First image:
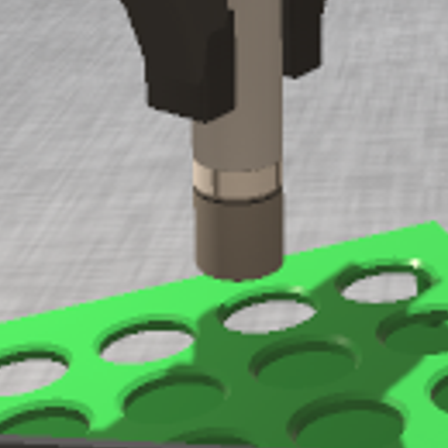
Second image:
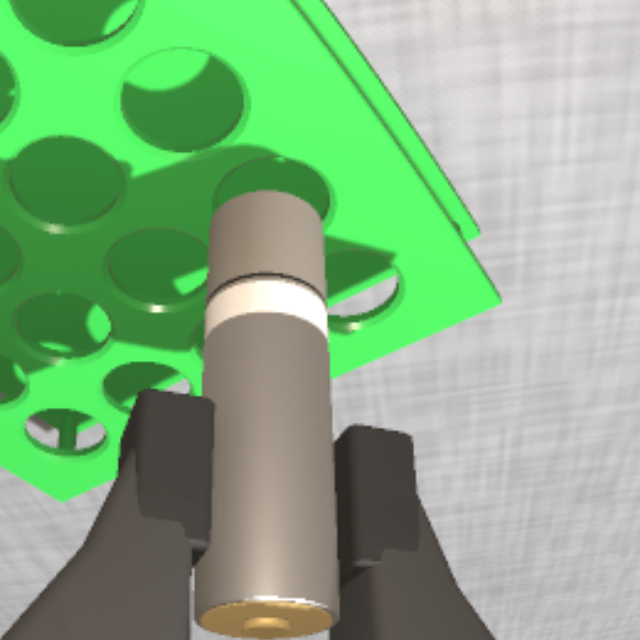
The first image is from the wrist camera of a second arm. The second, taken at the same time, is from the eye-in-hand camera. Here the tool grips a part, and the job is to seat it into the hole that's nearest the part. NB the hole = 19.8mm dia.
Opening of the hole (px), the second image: [274, 206]
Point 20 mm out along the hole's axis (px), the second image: [279, 284]
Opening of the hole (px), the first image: [268, 307]
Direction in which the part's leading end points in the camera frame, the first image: [0.01, 0.96, 0.26]
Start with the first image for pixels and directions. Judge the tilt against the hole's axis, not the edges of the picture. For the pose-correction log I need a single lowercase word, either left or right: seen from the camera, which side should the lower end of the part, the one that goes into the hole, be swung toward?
right
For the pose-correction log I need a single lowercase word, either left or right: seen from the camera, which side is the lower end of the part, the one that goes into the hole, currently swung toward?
left
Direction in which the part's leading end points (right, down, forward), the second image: [0.00, -0.89, 0.45]
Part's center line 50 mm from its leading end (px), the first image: [235, 31]
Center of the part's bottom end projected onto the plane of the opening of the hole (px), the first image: [246, 311]
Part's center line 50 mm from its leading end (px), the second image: [266, 512]
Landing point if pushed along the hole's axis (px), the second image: [264, 188]
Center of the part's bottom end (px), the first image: [239, 261]
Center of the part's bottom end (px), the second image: [266, 228]
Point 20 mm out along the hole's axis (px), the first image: [256, 217]
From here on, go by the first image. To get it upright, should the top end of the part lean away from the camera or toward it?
away
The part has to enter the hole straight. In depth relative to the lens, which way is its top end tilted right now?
Toward the lens
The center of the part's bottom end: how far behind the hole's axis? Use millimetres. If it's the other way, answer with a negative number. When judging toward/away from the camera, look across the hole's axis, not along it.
0
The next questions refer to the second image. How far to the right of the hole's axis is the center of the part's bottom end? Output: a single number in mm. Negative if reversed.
-2
